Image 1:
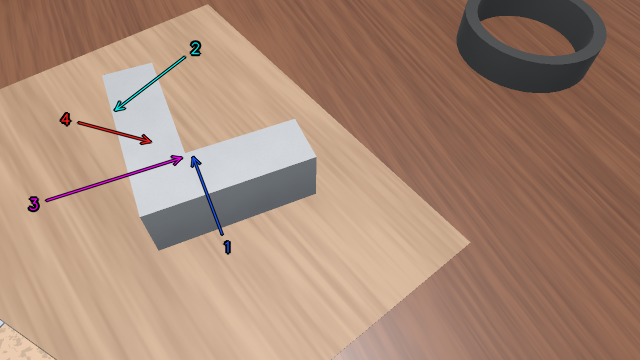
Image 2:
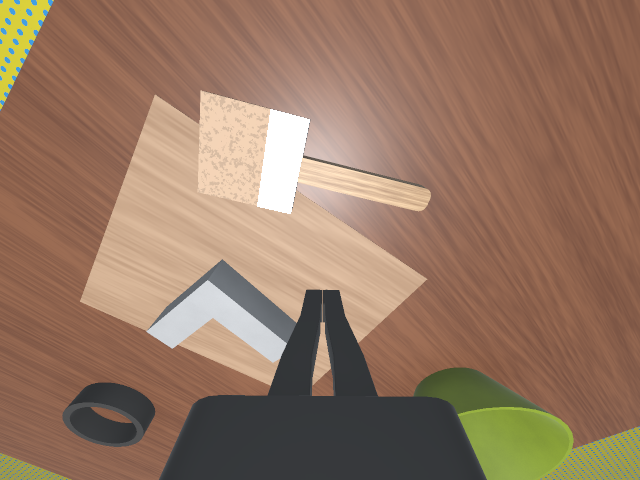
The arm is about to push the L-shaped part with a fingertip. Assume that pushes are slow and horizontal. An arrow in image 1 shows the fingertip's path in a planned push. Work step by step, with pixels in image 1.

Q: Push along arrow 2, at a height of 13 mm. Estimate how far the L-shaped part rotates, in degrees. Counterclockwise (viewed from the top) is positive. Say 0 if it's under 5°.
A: Center of mass: (190, 159)
Path: (184, 57) to (115, 110)
Looking along the push, its line passes 63 mm right of the center of mass.
Pushing on the right turns it counterclockwise.
Answer: 21
